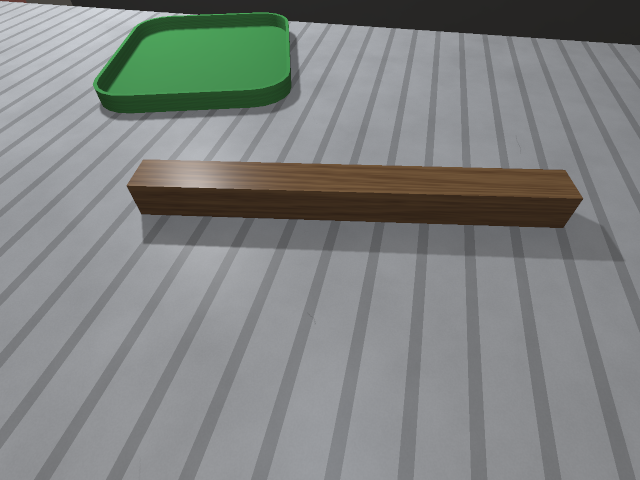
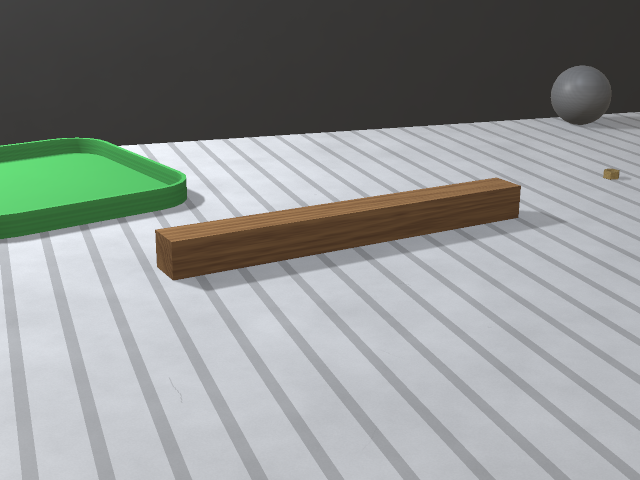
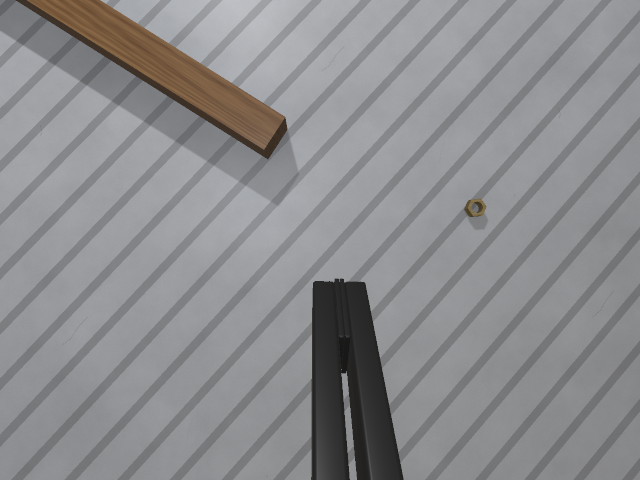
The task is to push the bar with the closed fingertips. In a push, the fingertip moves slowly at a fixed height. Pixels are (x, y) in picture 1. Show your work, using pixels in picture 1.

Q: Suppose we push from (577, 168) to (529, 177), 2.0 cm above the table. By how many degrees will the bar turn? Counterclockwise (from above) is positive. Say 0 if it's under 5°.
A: Center of mass: (347, 192)
Looking along the push, its line passes 2.4 cm left of the center of mass.
The fingertip meets that side 73° from head-on, so it slides along it, and the force ends up near the center of mass.
Answer: 0
